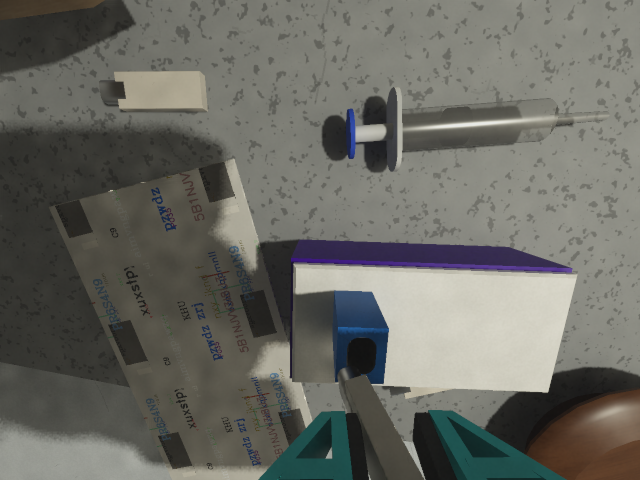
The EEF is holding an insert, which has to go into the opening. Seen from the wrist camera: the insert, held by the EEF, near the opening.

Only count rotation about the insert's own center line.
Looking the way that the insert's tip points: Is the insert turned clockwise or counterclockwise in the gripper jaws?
counterclockwise
